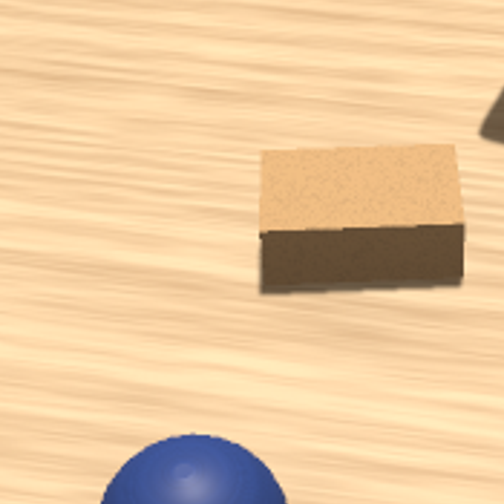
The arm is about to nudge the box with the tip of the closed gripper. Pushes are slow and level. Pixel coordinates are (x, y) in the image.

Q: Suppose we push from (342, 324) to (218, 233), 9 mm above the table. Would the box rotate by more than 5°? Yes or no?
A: Yes
